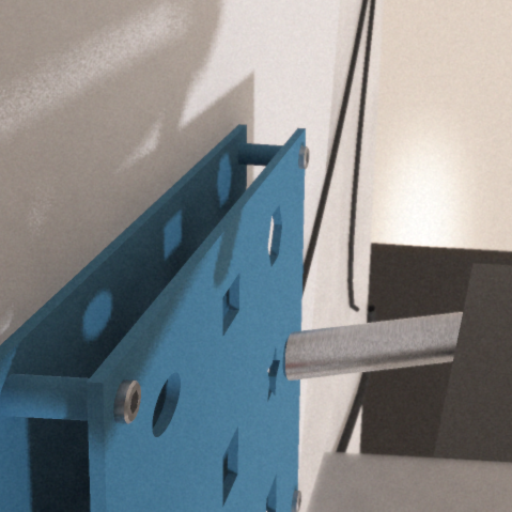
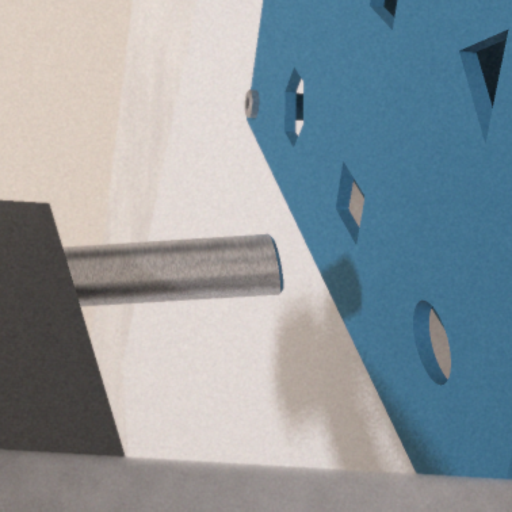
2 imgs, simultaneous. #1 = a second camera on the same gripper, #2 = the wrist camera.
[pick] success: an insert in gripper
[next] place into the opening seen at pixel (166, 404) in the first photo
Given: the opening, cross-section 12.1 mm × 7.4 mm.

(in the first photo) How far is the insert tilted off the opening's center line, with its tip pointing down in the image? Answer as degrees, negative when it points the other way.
10

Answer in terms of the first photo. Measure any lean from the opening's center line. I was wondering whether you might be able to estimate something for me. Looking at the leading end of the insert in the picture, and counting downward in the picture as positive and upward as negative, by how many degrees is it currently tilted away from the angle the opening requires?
+10°

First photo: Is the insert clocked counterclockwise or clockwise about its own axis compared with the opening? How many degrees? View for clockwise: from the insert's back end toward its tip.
Counterclockwise, 2°

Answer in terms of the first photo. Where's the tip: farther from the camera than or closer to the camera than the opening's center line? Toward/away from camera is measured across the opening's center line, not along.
Farther

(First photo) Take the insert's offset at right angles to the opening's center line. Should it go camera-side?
Yes.
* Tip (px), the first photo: [288, 356]
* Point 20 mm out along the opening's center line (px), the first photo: [308, 412]
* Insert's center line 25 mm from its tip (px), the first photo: [446, 337]
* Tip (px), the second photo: [277, 263]
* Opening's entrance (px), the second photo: [431, 341]
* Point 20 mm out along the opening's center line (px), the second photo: [252, 330]
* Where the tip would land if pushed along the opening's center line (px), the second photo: [388, 270]
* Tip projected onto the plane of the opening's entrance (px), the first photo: [200, 350]

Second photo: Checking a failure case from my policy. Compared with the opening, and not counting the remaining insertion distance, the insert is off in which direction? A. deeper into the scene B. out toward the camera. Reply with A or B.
A

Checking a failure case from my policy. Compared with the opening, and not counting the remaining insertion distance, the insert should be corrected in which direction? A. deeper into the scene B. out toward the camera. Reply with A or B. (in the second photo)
B
